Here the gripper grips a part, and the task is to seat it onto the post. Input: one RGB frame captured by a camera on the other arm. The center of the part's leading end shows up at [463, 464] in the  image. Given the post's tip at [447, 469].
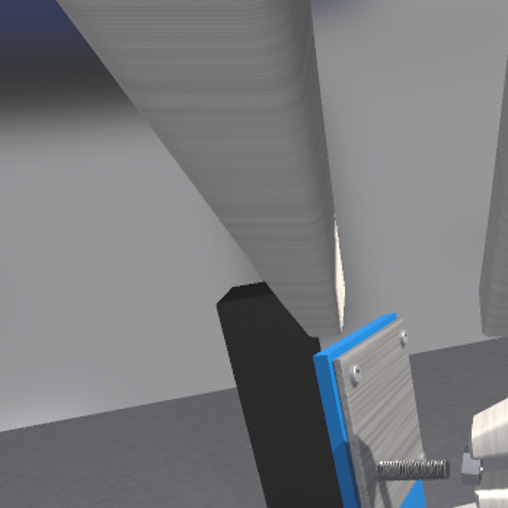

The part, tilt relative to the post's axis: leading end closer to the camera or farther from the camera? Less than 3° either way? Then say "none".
closer

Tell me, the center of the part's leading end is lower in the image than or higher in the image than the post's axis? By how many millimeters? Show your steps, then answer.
Leading end at [463, 464], post at [447, 469]
Gap along the axis ≈ 5.2 mm
Pushed straight on, it lands at [445, 465]
Its miss has a component of 4.4 px up in the image
Scale that way ≈ 3.52 px/mm
Offset = 4.4 / 3.52 = 1.2 mm
Answer: 1.2 mm higher

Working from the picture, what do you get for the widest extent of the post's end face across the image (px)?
20

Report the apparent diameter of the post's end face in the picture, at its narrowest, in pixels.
5

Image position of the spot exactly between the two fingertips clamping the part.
[473, 466]

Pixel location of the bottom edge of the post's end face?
[447, 479]

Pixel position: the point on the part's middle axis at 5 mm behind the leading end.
[481, 466]

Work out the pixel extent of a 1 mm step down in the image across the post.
3.5

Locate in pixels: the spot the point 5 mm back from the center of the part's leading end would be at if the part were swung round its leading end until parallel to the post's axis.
[480, 464]

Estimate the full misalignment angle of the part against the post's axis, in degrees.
9
